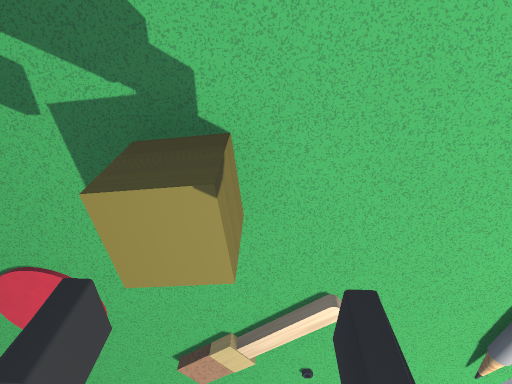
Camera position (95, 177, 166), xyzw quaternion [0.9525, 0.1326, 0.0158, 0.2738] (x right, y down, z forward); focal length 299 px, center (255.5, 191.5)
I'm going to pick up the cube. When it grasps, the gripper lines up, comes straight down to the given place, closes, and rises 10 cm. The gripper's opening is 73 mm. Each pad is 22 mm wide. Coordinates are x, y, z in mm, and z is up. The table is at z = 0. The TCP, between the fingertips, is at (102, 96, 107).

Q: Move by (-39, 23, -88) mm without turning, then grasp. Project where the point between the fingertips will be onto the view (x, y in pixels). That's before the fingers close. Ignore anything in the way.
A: (178, 116)

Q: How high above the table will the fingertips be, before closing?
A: 18 mm

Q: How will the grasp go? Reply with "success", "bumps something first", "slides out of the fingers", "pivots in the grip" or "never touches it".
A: never touches it

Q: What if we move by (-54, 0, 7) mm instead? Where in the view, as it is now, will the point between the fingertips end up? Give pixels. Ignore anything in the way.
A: (24, 291)

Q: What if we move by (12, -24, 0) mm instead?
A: (239, 358)
